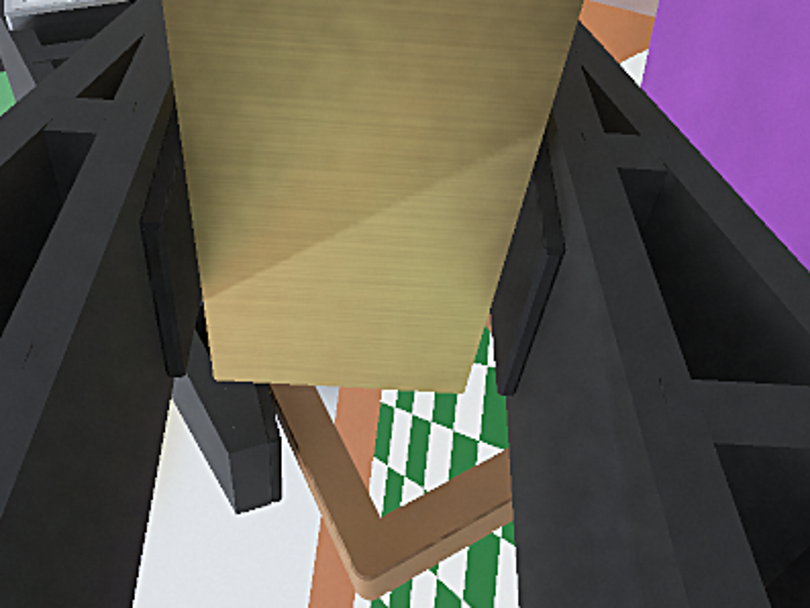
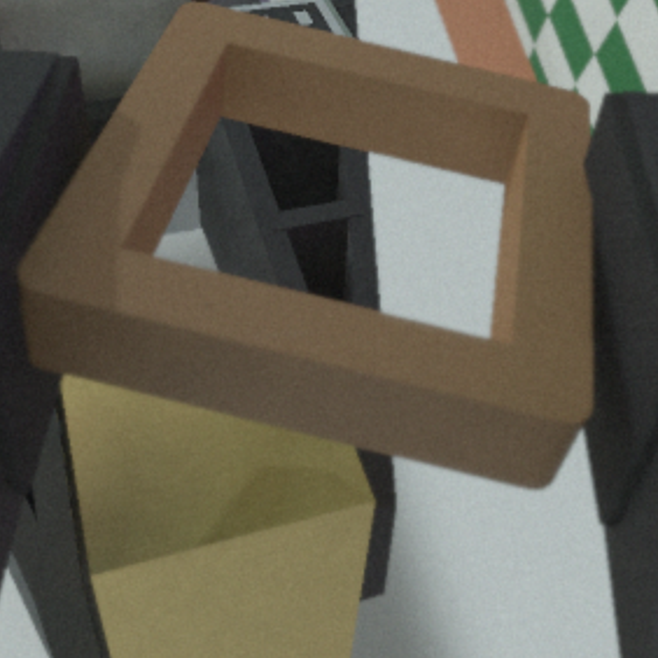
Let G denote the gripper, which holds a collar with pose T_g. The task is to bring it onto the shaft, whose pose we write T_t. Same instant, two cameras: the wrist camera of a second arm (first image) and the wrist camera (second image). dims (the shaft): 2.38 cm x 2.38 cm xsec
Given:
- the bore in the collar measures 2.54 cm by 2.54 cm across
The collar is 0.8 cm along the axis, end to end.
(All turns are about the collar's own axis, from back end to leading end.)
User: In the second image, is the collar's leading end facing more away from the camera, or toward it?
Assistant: away

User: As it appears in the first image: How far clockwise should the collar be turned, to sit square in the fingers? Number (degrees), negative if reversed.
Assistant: 8.9

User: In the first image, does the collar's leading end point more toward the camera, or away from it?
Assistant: toward
